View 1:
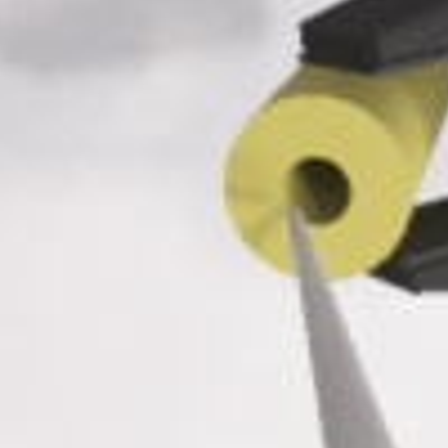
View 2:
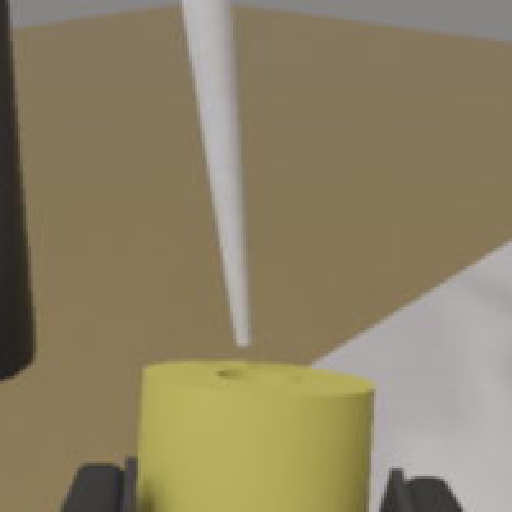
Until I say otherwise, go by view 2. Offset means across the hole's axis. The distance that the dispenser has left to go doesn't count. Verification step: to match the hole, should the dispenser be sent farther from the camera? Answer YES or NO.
NO
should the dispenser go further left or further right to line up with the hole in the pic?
further right
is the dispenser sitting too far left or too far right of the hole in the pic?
too far left
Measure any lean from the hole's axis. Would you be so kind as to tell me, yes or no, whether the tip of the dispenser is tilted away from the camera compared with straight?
Yes
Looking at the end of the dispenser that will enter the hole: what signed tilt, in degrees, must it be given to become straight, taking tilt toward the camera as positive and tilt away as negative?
16°
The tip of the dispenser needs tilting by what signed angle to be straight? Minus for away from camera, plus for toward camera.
+16°
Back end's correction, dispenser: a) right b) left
a
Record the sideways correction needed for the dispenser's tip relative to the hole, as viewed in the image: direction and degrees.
Left, 9°
